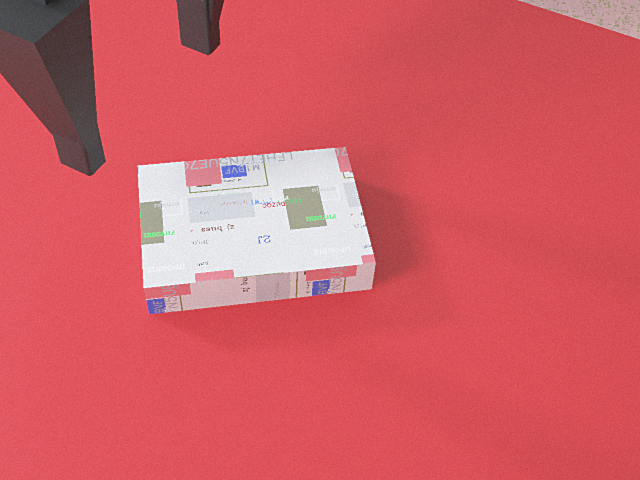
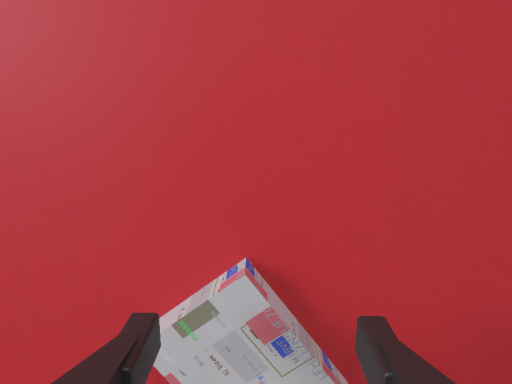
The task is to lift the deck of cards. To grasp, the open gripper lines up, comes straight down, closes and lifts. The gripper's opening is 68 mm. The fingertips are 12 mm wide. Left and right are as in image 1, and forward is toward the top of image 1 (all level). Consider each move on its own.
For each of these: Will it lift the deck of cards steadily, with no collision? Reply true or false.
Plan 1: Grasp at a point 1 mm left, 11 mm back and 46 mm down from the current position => false
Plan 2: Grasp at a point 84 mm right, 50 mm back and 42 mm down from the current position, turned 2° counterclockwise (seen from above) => false
